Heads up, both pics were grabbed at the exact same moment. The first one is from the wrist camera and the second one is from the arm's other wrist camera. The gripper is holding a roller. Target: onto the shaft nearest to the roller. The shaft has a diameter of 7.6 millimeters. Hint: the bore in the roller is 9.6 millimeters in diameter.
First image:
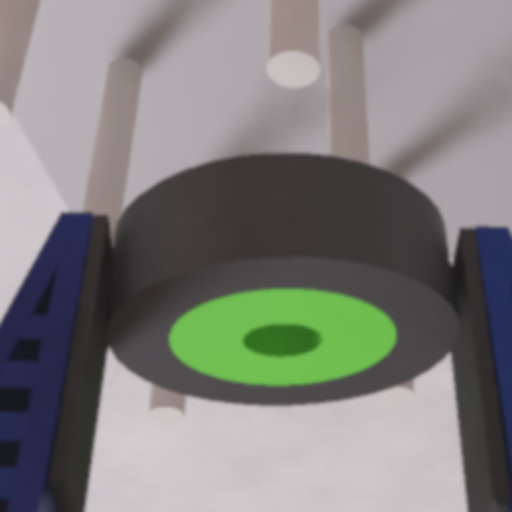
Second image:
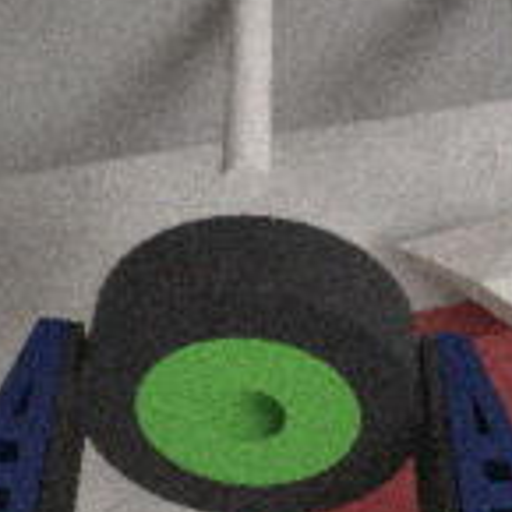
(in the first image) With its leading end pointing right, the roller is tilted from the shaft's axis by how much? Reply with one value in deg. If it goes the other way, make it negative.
-3
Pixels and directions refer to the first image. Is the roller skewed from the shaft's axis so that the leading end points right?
No
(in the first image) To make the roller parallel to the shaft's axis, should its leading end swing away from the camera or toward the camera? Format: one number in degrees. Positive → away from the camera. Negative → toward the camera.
7
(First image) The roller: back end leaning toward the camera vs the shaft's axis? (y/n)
No
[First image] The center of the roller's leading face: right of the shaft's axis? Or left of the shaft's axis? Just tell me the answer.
Left
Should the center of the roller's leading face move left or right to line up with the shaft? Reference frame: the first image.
Right
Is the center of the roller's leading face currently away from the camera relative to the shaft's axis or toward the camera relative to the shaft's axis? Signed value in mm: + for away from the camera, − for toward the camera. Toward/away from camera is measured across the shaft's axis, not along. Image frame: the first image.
1.6
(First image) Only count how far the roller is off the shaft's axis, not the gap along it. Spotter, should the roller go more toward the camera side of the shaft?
Yes
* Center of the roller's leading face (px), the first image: (279, 238)
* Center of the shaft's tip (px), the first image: (293, 69)
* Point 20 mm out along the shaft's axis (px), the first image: (292, 179)
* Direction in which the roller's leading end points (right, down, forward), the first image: [-0.01, -0.76, 0.65]
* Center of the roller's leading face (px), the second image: (253, 332)
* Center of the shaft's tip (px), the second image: (245, 183)
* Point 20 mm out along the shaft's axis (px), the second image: (242, 289)
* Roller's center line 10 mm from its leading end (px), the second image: (249, 392)
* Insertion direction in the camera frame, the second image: [0.04, -0.67, 0.74]
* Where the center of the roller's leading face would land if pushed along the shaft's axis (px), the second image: (256, 176)
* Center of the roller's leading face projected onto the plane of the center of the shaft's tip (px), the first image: (282, 77)
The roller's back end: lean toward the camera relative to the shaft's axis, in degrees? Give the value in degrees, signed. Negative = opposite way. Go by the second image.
7
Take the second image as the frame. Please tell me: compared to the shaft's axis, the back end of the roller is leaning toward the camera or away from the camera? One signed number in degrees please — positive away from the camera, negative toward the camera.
-7
